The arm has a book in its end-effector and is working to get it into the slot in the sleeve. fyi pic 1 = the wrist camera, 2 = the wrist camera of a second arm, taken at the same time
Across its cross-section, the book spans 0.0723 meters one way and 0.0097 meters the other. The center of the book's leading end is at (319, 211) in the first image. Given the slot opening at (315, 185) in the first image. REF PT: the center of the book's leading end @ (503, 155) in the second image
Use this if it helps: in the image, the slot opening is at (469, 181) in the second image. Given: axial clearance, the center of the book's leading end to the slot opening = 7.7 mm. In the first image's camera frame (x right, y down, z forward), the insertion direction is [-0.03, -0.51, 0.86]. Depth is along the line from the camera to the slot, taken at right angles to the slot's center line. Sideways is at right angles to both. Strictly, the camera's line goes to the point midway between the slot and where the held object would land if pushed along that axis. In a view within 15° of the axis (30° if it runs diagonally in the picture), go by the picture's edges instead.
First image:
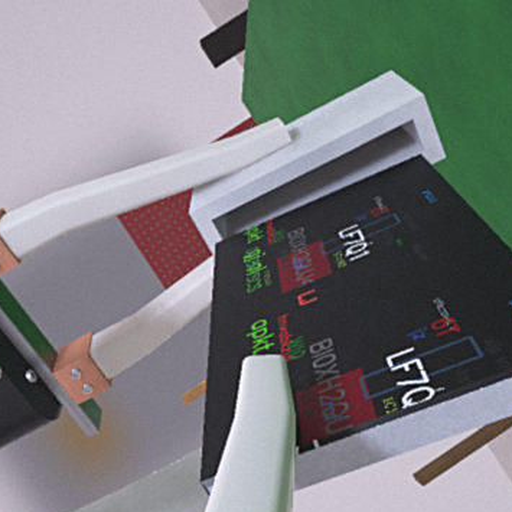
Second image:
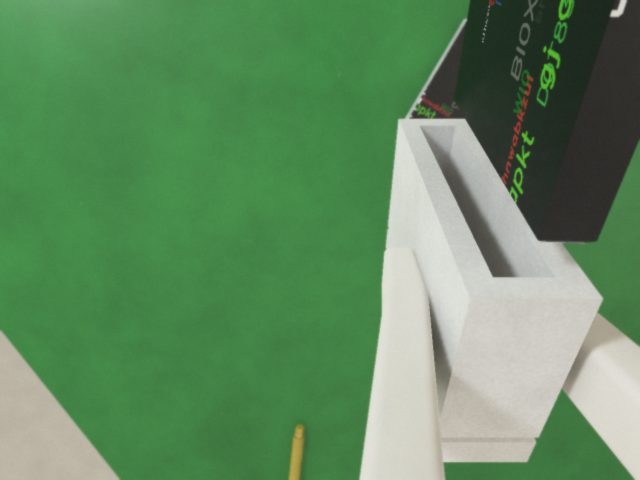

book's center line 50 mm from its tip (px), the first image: (340, 273)
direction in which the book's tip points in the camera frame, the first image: [-0.03, -0.51, 0.86]
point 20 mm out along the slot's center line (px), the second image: (486, 99)
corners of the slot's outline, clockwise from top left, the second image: (419, 125), (455, 125), (555, 277), (492, 277)
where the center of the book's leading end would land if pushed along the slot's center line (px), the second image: (496, 184)
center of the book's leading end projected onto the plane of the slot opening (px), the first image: (317, 203)

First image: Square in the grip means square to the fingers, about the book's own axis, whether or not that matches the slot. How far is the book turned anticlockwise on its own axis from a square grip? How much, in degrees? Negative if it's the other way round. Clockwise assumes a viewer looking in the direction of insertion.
22.9

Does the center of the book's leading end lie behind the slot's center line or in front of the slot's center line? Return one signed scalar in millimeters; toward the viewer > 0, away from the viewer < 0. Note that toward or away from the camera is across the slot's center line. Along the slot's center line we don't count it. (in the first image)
-6

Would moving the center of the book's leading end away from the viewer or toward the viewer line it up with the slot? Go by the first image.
toward

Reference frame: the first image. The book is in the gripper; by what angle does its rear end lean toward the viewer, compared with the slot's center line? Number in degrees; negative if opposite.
0.0

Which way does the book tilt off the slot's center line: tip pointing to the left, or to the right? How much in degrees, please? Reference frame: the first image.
0.0°

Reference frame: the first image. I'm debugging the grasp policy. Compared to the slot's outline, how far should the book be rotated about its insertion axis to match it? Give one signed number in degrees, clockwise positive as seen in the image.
-2.7°

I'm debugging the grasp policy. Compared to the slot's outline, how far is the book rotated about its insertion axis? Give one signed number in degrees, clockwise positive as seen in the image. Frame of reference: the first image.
2.7°

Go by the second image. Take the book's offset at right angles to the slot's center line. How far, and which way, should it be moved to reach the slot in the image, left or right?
6 mm left
